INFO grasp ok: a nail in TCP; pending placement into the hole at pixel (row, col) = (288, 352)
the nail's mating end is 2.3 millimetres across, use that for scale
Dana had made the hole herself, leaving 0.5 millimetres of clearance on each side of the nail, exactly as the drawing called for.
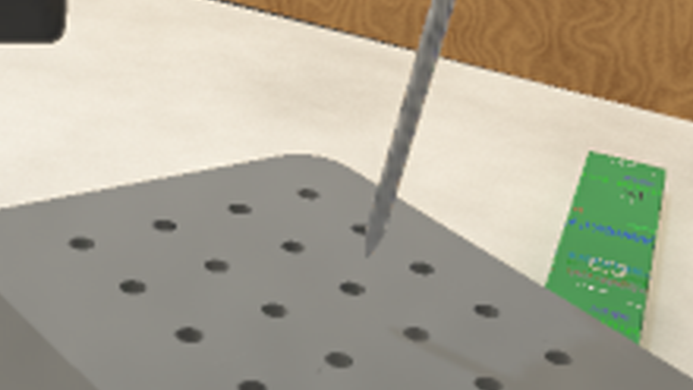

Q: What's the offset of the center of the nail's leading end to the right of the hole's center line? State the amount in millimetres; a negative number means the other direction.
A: 1.2
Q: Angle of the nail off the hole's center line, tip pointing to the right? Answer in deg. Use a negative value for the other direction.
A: -6
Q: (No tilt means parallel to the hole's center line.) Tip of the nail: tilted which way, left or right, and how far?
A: 6° to the left
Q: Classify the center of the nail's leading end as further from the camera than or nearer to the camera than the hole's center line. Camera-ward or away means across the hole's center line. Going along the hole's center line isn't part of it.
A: nearer
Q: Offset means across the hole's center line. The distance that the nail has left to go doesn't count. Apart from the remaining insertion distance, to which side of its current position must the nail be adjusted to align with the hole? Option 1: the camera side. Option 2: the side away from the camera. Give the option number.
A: 2
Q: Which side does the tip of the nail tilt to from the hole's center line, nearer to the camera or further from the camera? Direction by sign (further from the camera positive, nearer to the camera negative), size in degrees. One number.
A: 7
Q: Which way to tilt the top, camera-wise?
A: Away from the camera.
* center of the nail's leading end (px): (367, 257)
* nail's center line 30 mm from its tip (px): (437, 20)
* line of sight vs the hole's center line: 61°
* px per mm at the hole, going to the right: 8.1
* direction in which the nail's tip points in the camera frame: [-0.23, 0.75, 0.62]
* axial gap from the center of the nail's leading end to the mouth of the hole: 7.9 mm
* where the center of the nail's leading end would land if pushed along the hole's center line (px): (357, 315)
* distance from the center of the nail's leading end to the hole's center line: 6.5 mm
